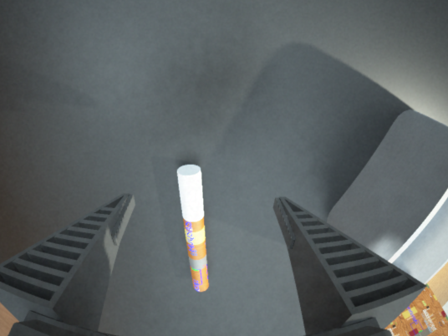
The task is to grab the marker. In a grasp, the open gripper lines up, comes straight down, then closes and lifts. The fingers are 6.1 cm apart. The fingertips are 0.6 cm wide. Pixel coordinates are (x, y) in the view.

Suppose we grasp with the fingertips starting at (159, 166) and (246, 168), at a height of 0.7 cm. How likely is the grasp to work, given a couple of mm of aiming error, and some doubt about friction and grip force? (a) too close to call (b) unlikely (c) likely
a
